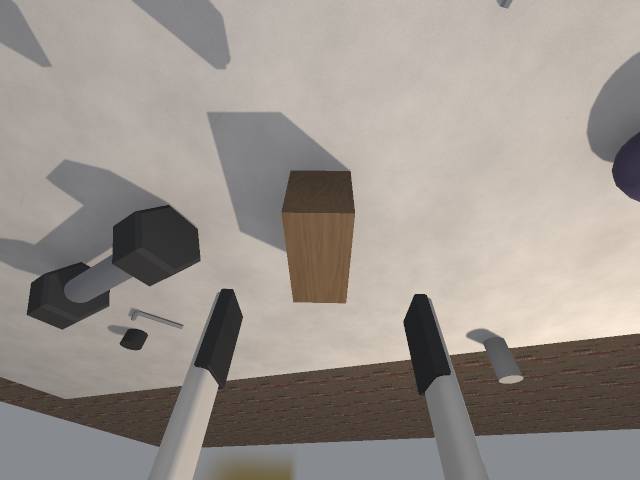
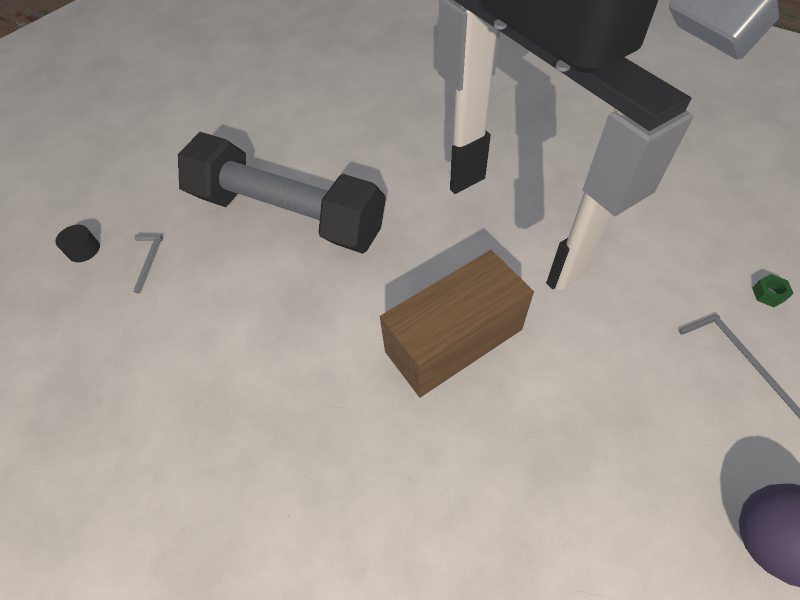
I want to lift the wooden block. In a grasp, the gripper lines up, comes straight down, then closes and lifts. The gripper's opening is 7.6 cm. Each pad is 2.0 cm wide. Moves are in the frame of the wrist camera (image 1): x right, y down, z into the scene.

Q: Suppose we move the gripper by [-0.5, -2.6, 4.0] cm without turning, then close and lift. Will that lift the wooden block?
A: No
